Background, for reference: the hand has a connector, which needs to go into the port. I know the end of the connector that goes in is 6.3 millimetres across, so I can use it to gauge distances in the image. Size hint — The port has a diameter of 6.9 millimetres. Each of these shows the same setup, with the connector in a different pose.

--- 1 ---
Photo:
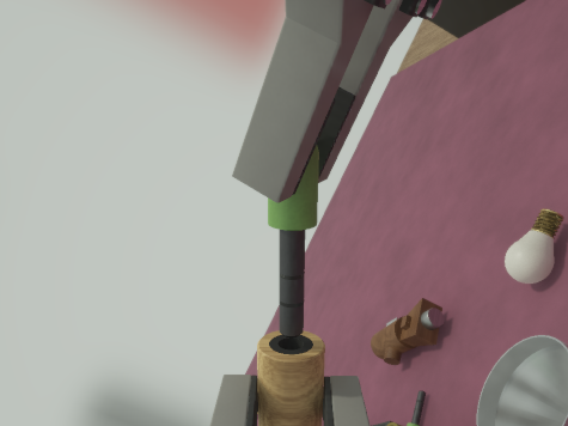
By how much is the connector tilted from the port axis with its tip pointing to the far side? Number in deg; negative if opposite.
0
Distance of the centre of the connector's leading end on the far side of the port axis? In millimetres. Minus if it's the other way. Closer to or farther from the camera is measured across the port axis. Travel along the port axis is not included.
0.0
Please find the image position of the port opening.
(291, 343)
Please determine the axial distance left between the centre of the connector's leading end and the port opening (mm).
2.9 mm

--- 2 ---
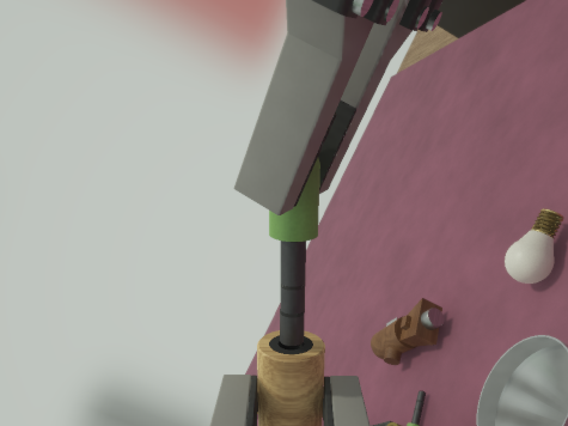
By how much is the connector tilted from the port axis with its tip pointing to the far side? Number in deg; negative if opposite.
0
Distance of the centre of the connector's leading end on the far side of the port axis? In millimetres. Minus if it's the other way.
-0.1
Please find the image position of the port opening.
(291, 343)
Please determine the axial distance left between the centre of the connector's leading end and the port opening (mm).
0.2 mm

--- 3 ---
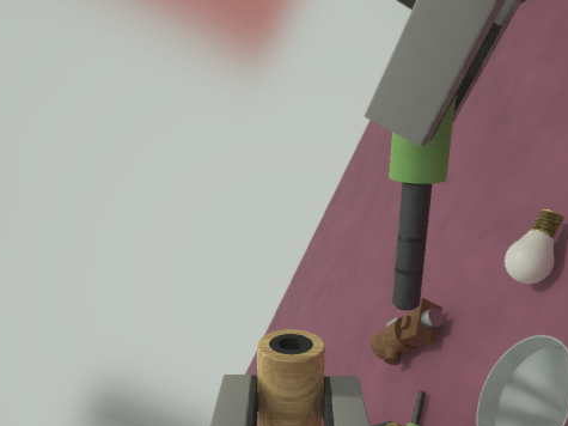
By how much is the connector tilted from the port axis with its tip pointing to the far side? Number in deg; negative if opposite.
0
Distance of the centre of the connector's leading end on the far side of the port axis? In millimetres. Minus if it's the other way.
-10.1
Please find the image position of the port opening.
(291, 343)
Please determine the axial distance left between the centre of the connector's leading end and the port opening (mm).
16.8 mm

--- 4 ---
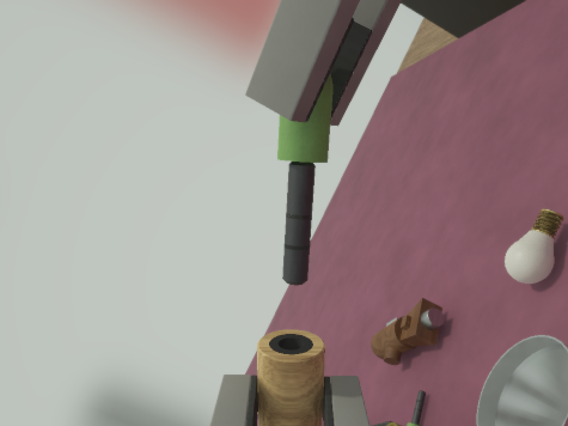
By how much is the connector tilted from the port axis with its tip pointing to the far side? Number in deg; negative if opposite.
-7
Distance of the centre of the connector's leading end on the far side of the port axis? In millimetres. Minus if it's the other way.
-1.4
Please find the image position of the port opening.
(291, 343)
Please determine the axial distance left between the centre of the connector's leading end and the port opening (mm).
18.0 mm

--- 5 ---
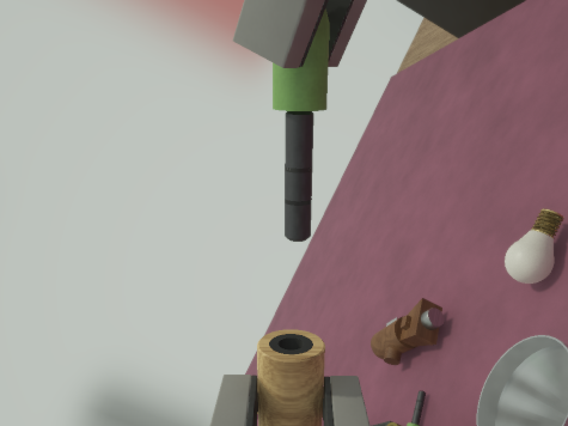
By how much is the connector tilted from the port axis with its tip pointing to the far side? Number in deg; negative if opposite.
0
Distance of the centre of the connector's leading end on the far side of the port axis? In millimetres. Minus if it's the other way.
-2.9
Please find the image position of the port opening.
(291, 343)
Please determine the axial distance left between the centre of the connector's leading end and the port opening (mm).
29.9 mm

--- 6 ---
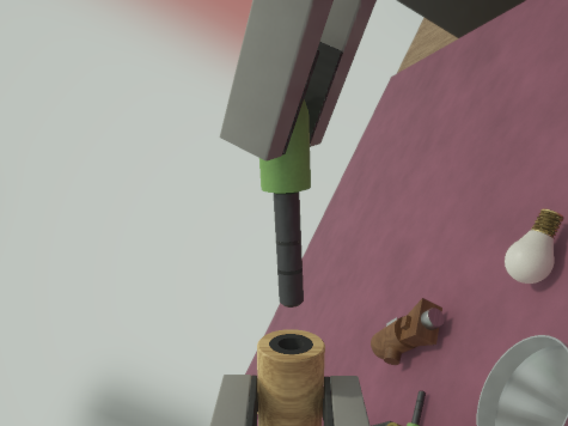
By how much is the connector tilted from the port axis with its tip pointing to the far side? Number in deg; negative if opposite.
-1
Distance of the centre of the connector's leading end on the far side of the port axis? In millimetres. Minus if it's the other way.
-0.1
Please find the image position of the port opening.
(291, 343)
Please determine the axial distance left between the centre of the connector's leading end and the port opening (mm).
11.6 mm

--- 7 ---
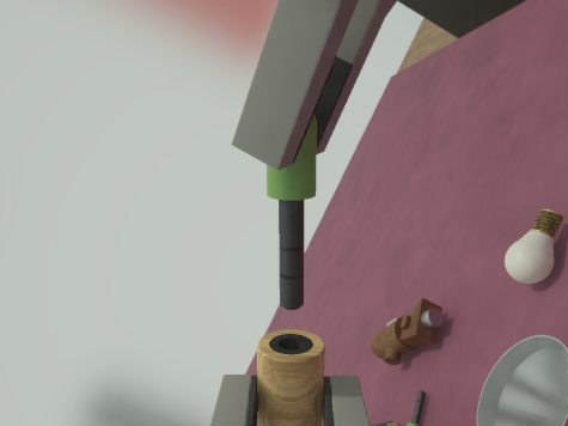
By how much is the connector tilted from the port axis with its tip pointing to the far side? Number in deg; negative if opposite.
0
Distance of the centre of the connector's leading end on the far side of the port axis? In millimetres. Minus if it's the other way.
3.4
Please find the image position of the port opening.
(291, 343)
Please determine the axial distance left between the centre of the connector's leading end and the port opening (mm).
9.3 mm

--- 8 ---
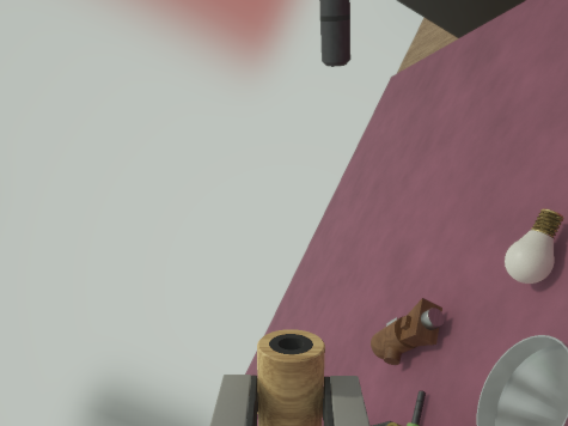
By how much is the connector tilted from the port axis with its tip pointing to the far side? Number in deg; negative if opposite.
8
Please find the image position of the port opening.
(291, 343)
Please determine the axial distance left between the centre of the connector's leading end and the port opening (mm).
69.0 mm
